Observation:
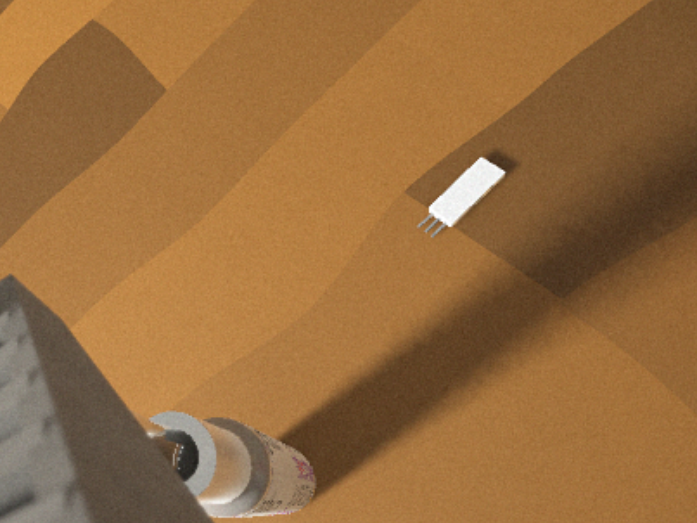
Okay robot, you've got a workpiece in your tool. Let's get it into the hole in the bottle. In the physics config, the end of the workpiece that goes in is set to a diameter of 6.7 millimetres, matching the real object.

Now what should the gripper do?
Tilt the workpiece's rear end 12 degrees closer to the camera, pivoting on its tip. Move the workpiece 3.4 mm down in the image. Then slide it straight in.
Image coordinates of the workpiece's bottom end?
[161, 431]
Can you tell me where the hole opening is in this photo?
[172, 456]
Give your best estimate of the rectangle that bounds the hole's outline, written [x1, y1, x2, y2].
[146, 428, 199, 484]
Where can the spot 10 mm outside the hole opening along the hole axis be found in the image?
[153, 452]
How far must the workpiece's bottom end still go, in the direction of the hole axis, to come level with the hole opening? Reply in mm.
9.8 mm
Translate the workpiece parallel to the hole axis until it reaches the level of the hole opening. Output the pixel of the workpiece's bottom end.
[178, 436]
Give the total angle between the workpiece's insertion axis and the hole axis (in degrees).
12
